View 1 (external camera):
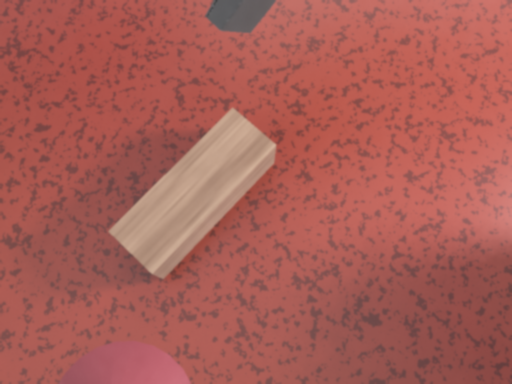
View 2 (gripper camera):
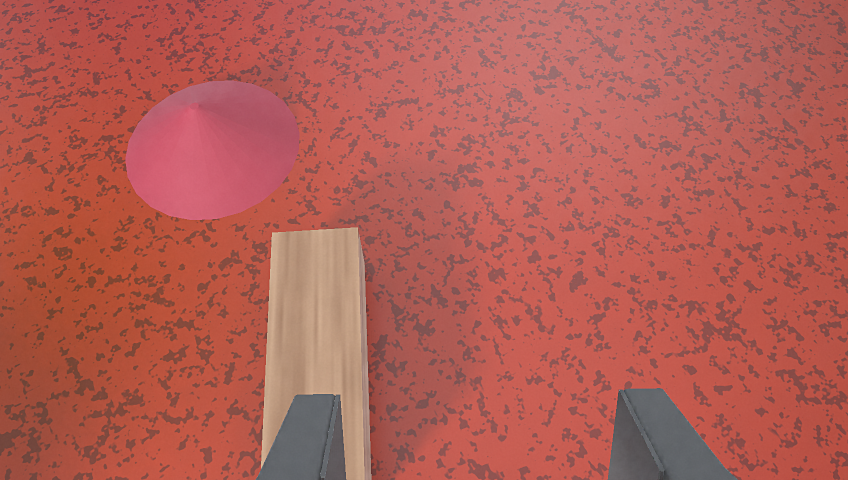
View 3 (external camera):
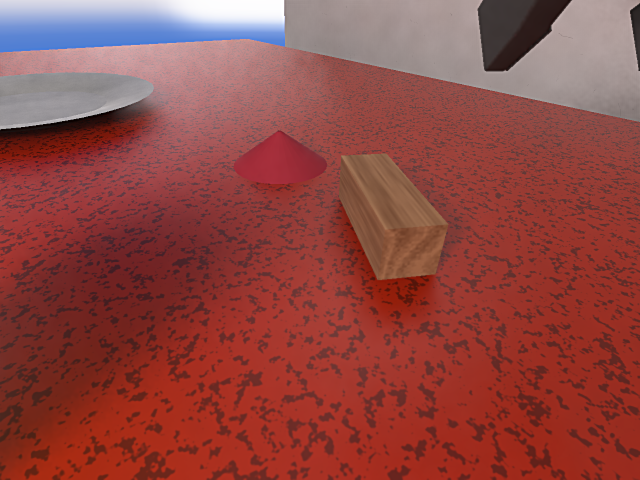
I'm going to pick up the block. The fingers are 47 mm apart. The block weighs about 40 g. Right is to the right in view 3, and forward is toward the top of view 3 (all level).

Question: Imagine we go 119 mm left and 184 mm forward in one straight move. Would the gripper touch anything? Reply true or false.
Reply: false
